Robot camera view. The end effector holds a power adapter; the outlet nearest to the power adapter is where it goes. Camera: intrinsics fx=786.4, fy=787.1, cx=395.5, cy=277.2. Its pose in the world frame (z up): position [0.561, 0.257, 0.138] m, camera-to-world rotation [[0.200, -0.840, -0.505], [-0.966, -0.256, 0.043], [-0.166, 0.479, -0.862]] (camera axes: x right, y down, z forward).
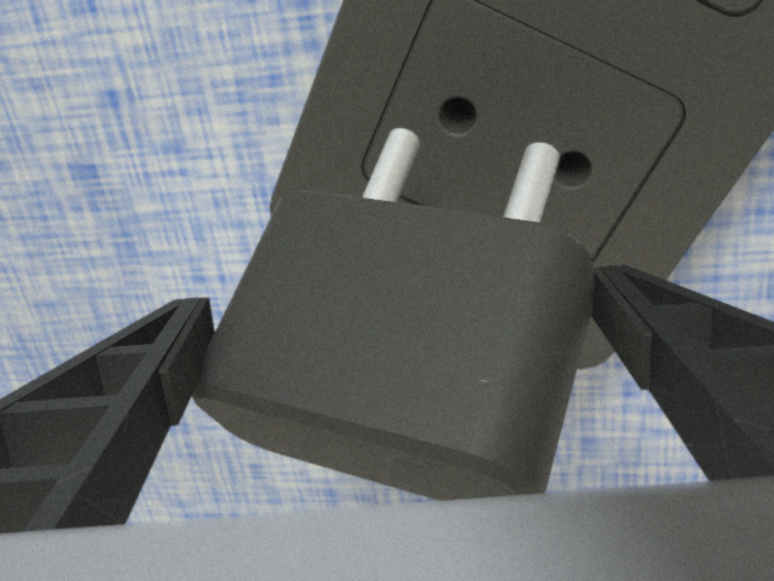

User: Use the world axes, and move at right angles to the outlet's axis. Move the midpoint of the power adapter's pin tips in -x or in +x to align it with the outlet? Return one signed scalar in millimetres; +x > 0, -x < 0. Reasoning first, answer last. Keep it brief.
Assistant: Move right ≈ 5.9 mm, along [0.10, -0.99, 0.00]
Move away from the camera ≈ 4.1 mm, along [-0.99, -0.10, 0.00]
x: 5.9 × 0.1 + 4.1 × -0.99 = -3.5 mm
So: -3.5
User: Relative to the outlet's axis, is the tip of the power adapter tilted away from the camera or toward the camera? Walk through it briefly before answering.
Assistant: If it were straight, the power adapter would be seen about 20° from end-on
It's seen about 54° from end-on
Its tail end leans 54 - 20 = 34° away from the camera, so its tip points toward the camera
So: toward
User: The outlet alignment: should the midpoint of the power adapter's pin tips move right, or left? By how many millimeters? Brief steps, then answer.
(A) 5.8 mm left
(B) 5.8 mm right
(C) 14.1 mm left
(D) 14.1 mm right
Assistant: Tip at [472, 143], outlet at [515, 143]
Gap along the axis ≈ 14.4 mm
Pushed straight in, it lands at [480, 111]
Its miss has a component of 39.7 px left
Scale that way ≈ 6.79 px/mm
Offset = 39.7 / 6.79 = 5.8 mm
So: B
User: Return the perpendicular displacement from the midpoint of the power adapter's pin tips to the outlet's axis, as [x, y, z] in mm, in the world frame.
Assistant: [-3.4, -6.2, 0.0]
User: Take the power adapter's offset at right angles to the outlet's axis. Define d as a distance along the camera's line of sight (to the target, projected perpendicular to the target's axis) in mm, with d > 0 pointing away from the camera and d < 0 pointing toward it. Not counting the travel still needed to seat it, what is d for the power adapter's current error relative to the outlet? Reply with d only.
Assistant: -4.1
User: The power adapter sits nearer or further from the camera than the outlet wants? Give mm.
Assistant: Nearer, 4.1 mm.
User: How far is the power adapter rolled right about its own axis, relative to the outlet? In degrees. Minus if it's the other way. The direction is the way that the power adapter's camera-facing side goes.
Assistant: -29
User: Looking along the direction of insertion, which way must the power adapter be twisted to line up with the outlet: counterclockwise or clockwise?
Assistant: clockwise
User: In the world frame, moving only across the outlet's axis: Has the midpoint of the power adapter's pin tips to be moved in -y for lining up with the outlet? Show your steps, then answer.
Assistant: Move right ≈ 5.9 mm, along [0.10, -0.99, 0.00]
Move away from the camera ≈ 4.1 mm, along [-0.99, -0.10, 0.00]
y: 5.9 × -0.99 + 4.1 × -0.1 = -6.3 mm
So: yes
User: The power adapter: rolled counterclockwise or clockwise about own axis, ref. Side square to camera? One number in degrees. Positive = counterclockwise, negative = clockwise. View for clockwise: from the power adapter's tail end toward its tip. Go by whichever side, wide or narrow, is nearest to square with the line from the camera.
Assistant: 23
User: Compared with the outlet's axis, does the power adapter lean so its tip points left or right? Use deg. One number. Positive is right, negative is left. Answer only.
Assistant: 8
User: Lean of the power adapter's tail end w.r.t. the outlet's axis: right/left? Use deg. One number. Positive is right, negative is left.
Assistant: -8
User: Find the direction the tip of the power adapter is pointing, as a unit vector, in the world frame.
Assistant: [0.56, -0.08, -0.82]
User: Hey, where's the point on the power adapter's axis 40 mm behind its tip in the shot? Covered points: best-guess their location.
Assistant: [368, 425]
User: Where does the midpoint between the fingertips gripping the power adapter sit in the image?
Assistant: [401, 305]
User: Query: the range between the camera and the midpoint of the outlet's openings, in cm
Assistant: 12.0 cm
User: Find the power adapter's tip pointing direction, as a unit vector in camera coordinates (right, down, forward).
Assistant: [0.33, -0.84, 0.42]
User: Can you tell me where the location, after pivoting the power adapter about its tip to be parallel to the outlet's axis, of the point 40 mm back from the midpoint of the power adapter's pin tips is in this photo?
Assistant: [434, 295]
